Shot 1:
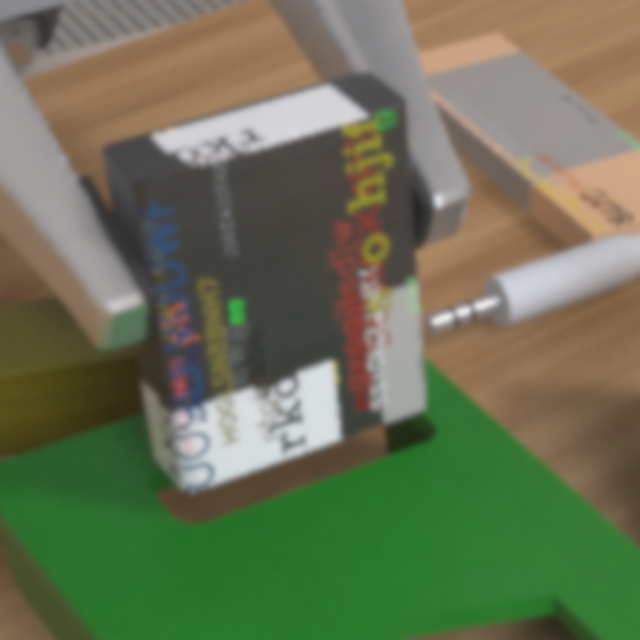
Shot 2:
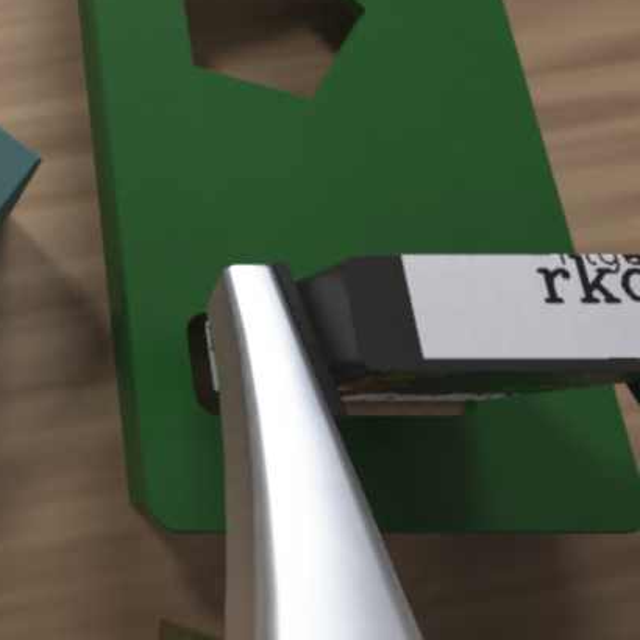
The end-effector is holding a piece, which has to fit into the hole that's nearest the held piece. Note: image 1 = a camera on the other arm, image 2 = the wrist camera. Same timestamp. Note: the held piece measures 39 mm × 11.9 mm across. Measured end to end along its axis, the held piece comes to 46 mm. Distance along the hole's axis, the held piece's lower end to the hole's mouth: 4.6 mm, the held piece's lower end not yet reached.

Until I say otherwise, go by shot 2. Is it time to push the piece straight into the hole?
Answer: Yes. It's lined up and straight, so guide it straight in.
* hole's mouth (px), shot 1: [294, 456]
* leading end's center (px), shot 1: [292, 430]
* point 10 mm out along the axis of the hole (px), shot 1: [287, 396]
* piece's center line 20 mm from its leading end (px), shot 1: [277, 304]
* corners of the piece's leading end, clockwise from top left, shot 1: [150, 453], [390, 370], [431, 407], [186, 494]
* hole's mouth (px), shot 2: [330, 362]
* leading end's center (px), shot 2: [344, 357]
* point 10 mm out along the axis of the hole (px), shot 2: [361, 355]
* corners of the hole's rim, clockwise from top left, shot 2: [183, 312], [459, 311], [484, 415], [197, 415]
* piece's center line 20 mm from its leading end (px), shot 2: [414, 341]
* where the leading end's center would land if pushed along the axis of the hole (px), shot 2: [330, 360]
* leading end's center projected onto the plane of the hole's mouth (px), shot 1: [295, 457]
